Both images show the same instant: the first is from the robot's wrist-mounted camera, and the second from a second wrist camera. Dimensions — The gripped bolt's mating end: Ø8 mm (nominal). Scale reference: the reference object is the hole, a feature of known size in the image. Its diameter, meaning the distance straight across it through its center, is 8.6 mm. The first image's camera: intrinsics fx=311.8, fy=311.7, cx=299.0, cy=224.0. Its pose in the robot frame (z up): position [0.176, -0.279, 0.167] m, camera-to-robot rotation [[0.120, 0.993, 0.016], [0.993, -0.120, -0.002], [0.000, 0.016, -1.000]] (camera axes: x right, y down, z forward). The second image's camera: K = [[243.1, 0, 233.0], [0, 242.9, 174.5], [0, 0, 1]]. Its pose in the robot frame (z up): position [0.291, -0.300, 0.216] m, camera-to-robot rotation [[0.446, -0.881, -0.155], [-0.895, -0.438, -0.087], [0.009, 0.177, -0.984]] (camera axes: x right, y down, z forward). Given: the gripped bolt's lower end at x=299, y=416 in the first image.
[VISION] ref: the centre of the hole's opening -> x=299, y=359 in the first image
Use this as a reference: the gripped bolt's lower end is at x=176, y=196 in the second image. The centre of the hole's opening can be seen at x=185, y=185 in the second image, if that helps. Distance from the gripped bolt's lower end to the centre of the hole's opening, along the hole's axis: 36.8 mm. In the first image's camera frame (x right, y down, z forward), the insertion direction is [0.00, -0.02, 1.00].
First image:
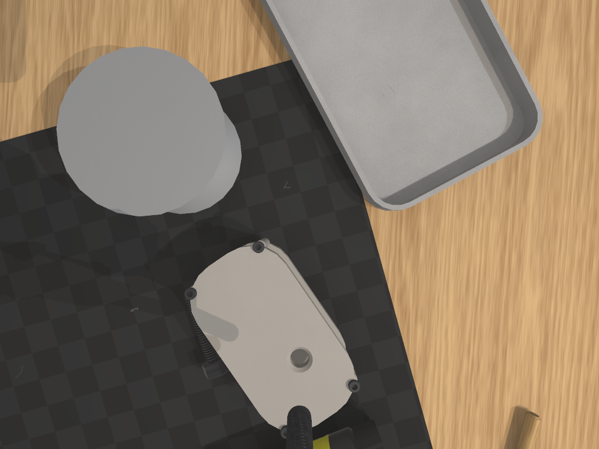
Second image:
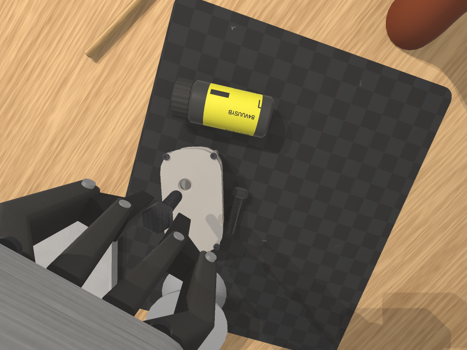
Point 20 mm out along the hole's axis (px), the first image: x=299, y=383
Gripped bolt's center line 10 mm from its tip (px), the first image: x=299, y=438
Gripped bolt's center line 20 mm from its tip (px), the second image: x=168, y=205
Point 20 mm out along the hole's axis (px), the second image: x=180, y=192
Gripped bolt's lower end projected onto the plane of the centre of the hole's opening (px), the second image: x=186, y=183
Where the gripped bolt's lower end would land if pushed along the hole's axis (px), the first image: x=299, y=364

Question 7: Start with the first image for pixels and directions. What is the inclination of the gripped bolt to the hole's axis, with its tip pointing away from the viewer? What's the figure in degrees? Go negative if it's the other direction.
0

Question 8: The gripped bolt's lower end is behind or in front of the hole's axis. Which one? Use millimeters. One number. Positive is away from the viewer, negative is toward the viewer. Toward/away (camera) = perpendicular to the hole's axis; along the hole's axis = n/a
+2.0

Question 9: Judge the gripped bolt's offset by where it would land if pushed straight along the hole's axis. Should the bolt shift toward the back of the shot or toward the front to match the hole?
Toward the front
